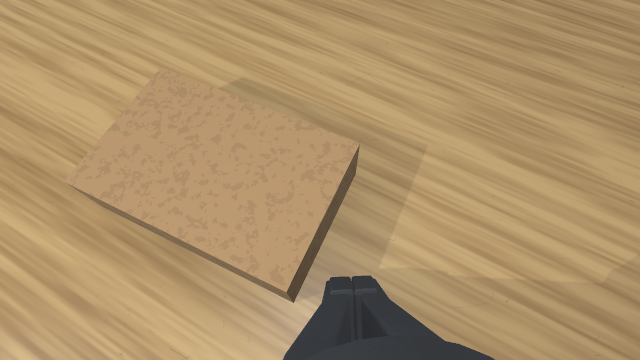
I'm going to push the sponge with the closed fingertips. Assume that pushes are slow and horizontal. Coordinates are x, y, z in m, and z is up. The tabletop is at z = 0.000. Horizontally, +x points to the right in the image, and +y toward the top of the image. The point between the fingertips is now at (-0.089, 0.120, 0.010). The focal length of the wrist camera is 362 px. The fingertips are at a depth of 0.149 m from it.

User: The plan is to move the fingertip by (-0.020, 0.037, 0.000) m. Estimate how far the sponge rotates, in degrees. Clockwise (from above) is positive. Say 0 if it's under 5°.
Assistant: -10
